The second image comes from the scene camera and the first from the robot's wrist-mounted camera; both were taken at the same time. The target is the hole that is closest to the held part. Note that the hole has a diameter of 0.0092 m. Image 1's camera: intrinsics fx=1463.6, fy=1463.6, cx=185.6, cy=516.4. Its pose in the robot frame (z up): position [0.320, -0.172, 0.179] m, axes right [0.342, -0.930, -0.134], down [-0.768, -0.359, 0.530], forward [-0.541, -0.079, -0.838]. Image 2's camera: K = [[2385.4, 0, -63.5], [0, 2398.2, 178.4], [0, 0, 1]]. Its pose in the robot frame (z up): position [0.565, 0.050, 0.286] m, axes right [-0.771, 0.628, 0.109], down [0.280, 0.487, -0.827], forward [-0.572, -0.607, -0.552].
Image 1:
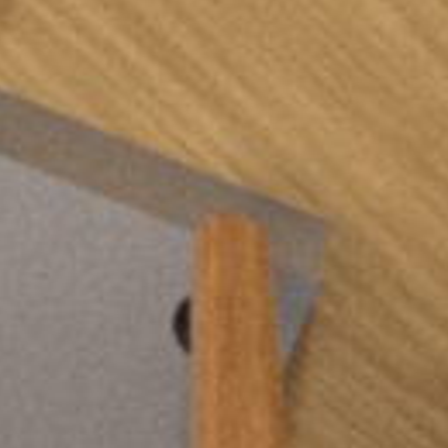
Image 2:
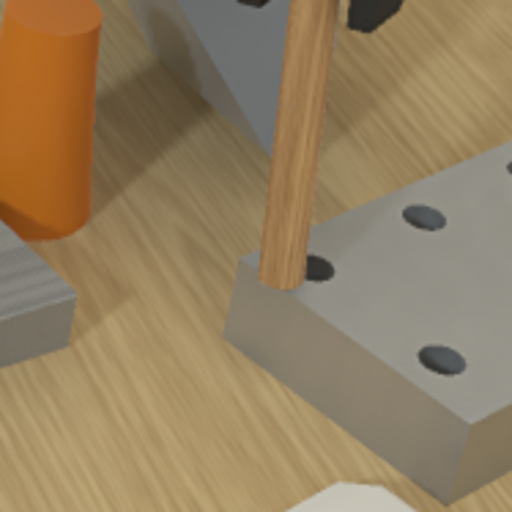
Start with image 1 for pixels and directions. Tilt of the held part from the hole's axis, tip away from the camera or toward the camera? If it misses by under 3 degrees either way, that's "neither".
Toward

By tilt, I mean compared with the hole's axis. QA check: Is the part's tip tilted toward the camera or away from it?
The tip is tilted 4° toward the camera.

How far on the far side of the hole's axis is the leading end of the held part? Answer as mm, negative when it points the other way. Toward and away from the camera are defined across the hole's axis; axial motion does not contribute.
-11.2

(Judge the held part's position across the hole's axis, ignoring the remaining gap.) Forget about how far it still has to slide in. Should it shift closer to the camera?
No

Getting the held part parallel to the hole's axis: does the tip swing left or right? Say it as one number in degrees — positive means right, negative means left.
+9

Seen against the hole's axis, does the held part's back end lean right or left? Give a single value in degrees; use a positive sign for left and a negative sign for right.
-9
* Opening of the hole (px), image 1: (210, 326)
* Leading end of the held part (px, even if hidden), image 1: (229, 247)
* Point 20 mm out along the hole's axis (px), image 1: (187, 405)
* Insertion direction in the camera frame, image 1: [0.13, -0.53, 0.84]
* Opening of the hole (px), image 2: (311, 267)
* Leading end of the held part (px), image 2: (280, 280)
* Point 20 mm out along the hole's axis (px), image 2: (332, 183)
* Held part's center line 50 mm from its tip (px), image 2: (309, 38)
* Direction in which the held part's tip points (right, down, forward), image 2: [-0.05, 0.91, 0.41]
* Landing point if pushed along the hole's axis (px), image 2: (278, 289)
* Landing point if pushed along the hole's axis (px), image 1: (231, 240)

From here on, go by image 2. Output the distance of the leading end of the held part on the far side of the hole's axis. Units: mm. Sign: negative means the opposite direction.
-9.9

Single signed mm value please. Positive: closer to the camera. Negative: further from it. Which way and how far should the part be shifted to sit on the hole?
-9.9
